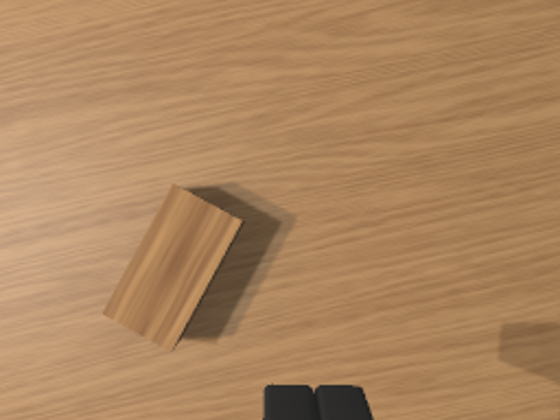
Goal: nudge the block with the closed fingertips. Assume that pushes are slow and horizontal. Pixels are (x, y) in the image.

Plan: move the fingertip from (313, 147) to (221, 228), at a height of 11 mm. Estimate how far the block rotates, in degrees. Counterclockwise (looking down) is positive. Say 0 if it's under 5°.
0
